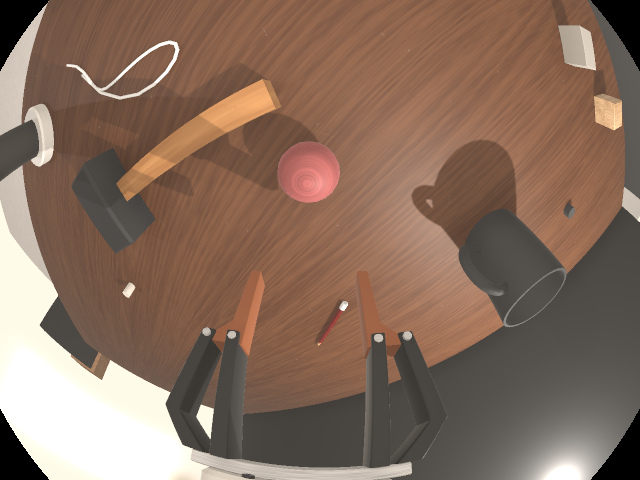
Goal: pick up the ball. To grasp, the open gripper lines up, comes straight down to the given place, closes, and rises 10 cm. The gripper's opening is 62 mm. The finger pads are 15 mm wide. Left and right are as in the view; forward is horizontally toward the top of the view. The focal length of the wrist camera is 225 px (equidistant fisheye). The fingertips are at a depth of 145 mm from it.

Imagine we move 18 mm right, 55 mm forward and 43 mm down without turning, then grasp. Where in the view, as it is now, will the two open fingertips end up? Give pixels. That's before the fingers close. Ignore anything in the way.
(291, 176) and (381, 176)

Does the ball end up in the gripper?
No
